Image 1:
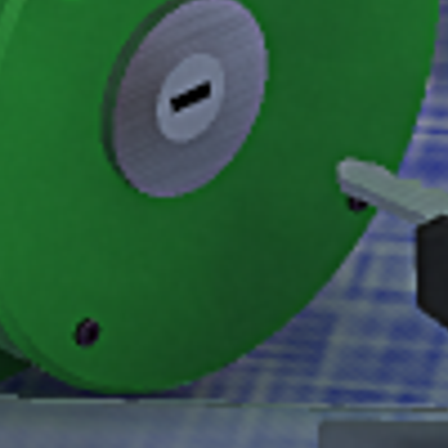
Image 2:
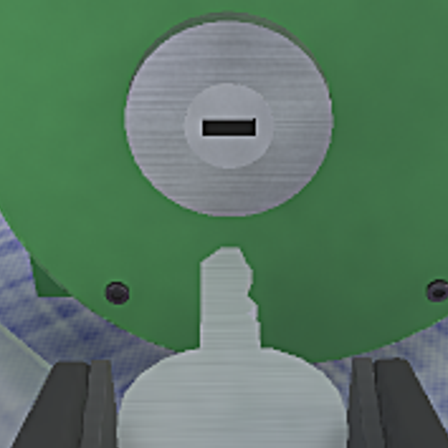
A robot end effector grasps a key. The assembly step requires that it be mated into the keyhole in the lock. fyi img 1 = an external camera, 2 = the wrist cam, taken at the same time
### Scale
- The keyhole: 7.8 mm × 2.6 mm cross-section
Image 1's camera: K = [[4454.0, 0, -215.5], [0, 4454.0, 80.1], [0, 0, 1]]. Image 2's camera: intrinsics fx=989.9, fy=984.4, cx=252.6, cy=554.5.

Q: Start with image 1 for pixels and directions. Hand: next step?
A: It's lined up and straight, so guide it straight in.
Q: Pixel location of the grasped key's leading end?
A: (343, 167)
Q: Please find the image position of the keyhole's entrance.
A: (190, 97)
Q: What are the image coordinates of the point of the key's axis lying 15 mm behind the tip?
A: (422, 203)
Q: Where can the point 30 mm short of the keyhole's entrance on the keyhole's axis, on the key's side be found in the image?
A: (341, 166)
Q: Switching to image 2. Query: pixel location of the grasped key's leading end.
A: (230, 254)
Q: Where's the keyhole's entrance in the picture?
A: (229, 127)
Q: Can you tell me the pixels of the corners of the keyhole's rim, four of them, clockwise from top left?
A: (202, 118), (255, 118), (255, 135), (202, 135)
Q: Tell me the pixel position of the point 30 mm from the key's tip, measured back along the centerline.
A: (232, 421)
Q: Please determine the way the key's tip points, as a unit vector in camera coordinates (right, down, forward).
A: [-0.02, -0.80, 0.60]
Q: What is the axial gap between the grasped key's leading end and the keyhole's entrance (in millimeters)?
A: 30.4 mm
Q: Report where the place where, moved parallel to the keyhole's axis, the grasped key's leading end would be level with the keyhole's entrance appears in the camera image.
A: (228, 127)
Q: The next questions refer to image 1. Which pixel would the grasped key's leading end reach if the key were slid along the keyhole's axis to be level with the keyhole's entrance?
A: (190, 97)
